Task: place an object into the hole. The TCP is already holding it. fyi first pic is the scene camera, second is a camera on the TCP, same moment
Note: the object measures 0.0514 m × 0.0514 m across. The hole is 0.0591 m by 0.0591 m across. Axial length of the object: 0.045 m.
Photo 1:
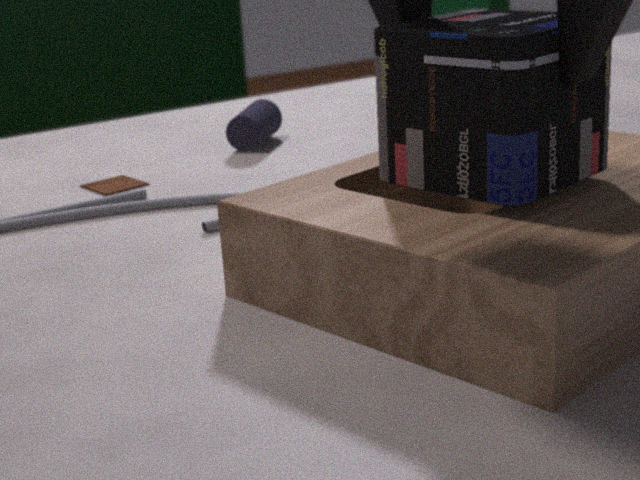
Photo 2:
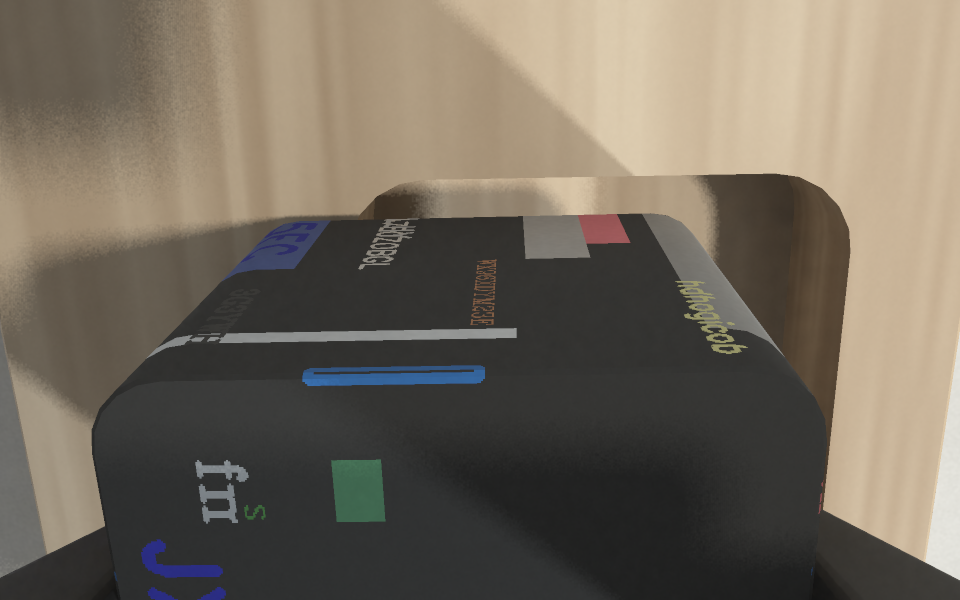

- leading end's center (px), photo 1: [492, 173]
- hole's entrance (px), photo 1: [455, 177]
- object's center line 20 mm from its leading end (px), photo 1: [492, 107]
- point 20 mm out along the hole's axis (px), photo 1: [454, 113]
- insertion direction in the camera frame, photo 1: [0.06, 0.94, 0.32]
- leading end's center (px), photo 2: [480, 422]
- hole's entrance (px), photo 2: [594, 410]
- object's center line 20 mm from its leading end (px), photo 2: [475, 509]
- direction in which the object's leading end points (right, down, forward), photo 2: [0.03, -0.32, 0.95]
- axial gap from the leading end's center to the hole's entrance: 0.34 cm
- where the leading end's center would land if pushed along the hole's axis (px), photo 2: [481, 410]
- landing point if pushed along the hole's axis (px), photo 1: [492, 184]
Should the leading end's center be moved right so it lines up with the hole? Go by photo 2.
yes
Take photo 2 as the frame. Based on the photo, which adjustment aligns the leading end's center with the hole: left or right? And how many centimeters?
1.40 cm right
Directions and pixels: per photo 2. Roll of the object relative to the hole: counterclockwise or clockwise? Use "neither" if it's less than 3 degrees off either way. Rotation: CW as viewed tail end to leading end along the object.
neither
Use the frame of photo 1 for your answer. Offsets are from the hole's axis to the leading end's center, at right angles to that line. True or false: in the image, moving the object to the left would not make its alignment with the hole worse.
True
